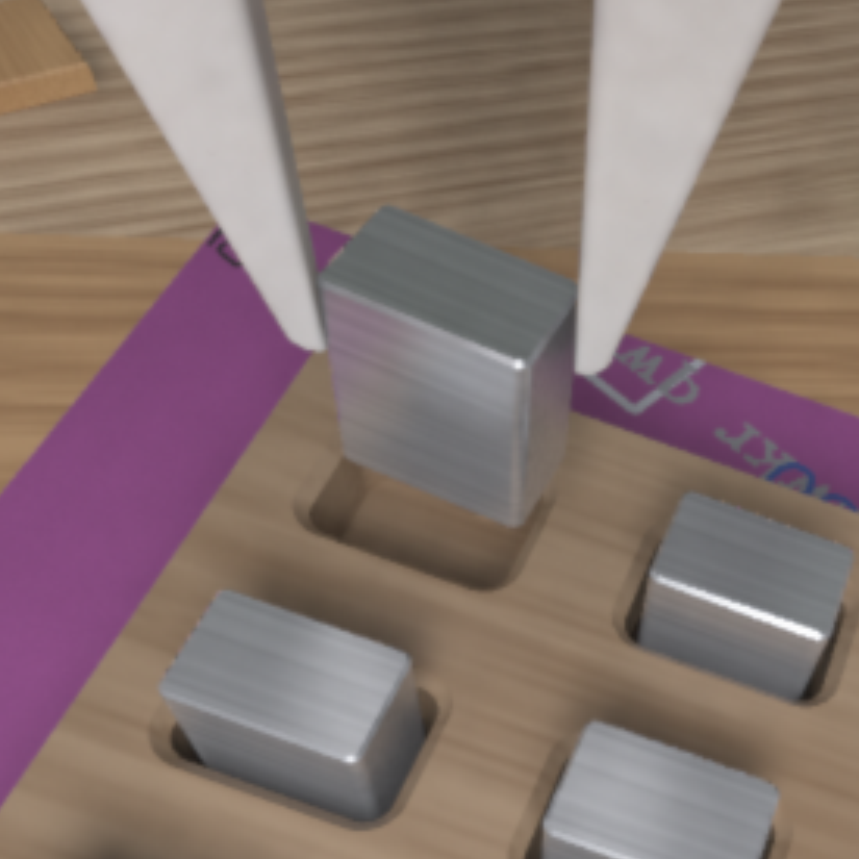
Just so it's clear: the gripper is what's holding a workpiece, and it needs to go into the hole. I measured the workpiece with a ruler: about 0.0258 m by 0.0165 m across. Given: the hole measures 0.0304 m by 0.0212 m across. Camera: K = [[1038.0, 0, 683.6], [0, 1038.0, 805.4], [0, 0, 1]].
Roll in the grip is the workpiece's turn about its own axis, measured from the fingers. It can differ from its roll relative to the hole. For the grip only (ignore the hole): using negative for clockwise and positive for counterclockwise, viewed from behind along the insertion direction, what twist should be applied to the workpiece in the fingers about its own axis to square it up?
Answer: 23°

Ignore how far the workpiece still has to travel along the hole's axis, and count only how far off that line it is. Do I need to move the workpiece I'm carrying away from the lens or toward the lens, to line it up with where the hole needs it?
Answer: I need to move it away from the lens.

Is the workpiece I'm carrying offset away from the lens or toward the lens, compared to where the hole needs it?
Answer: It's offset toward the lens.

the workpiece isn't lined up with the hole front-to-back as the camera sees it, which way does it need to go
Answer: back, away from the camera

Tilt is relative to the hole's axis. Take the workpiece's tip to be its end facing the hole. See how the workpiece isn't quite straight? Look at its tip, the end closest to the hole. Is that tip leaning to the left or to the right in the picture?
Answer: Left

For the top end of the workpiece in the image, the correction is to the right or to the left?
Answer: left

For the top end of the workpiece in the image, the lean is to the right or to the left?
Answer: right

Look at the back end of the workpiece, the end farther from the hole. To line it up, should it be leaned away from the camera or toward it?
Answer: Toward it

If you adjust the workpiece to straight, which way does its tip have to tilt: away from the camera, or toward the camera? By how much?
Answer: Away from the camera, 3 degrees

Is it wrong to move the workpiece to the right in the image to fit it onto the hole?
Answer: Yes

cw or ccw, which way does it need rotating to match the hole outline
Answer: ccw

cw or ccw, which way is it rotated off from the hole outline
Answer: cw
